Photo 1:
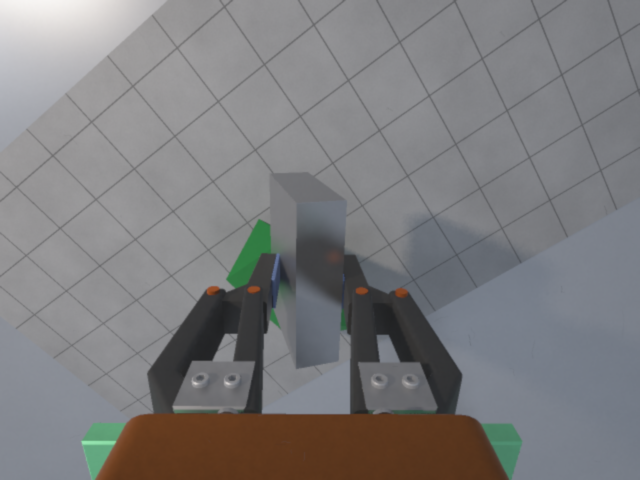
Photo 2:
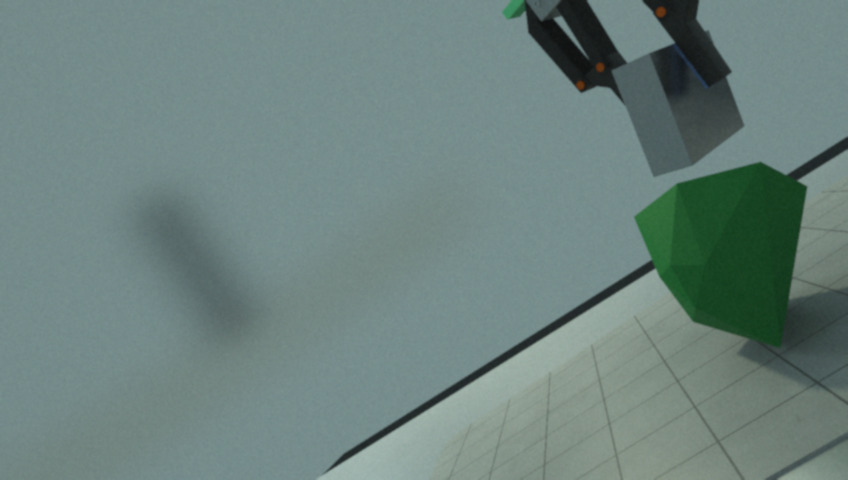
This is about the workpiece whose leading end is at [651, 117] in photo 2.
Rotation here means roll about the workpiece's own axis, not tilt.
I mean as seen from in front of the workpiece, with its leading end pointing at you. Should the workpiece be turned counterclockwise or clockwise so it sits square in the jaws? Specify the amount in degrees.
counterclockwise, 16 degrees
